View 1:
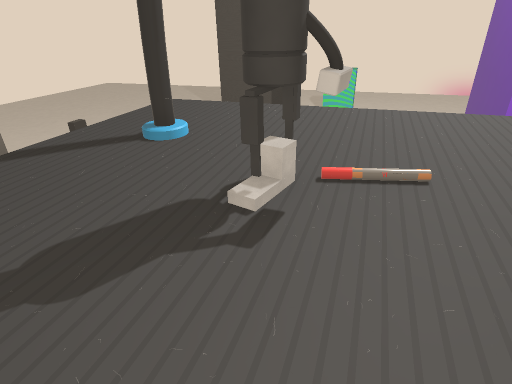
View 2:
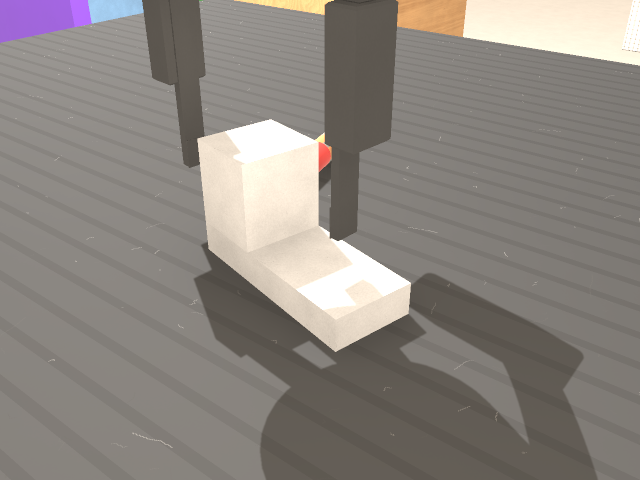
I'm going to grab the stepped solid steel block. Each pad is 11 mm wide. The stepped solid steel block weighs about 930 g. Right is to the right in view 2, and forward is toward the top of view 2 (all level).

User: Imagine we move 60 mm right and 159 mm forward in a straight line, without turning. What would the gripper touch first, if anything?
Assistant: Nothing
